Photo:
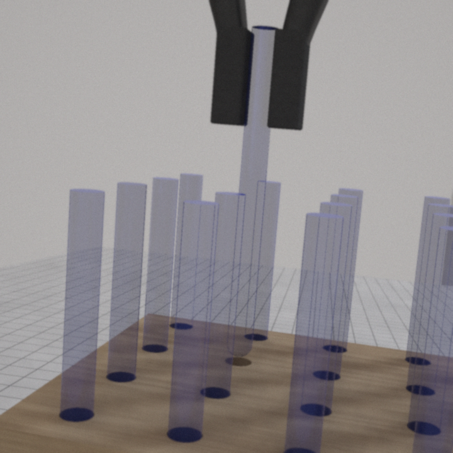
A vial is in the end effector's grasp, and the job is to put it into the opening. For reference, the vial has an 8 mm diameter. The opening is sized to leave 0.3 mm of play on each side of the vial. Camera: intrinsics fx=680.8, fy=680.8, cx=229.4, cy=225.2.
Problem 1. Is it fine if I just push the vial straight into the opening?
Yes. It's lined up and straight, so slide it straight in.

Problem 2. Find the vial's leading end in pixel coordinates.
(238, 355)

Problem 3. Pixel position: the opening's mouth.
(238, 361)

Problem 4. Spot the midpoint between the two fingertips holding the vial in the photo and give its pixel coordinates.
(256, 126)

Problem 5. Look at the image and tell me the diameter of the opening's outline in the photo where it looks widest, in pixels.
27 px

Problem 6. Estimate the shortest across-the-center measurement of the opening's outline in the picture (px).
9 px

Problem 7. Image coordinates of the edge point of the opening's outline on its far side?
(238, 357)

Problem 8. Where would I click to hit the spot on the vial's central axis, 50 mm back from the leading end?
(251, 198)

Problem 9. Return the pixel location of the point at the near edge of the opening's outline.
(237, 366)

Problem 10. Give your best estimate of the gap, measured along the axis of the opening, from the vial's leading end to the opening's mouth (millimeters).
1.8 mm

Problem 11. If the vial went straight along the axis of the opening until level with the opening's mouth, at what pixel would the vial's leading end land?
(238, 361)

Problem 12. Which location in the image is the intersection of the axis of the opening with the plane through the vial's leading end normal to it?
(238, 355)
